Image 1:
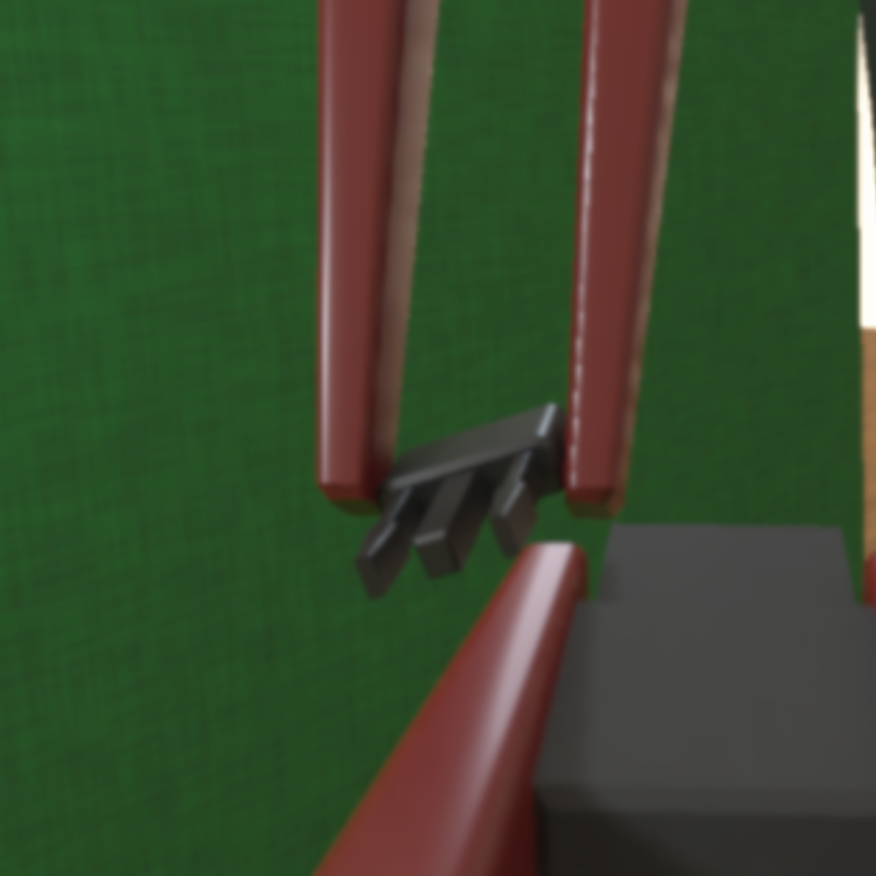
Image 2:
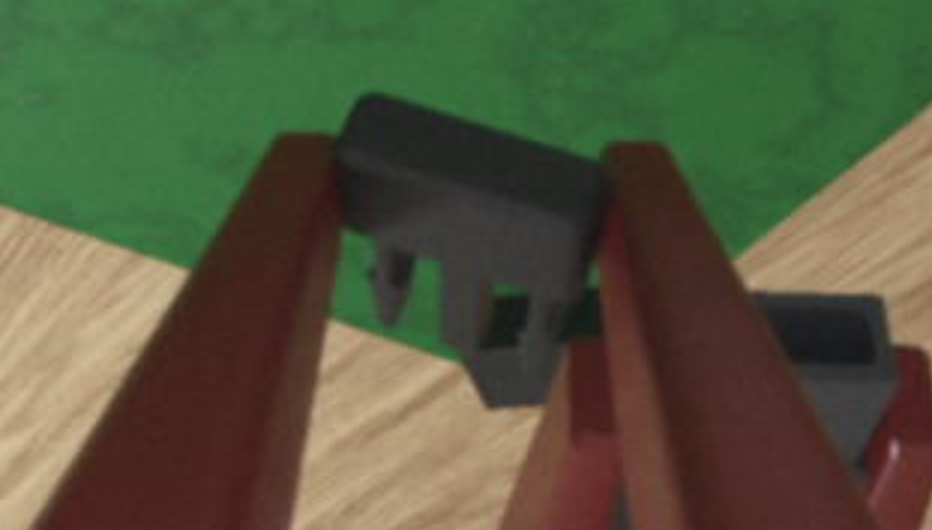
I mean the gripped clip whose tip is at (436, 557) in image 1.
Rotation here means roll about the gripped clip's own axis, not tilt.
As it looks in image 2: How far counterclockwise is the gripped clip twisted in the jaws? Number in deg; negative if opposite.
-19
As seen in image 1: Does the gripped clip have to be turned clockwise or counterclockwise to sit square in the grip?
clockwise
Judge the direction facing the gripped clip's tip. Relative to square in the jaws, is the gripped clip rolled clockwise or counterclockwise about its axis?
counterclockwise
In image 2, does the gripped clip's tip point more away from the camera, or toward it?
away
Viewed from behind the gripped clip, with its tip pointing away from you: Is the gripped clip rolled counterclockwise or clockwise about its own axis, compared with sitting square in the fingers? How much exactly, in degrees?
clockwise, 19°
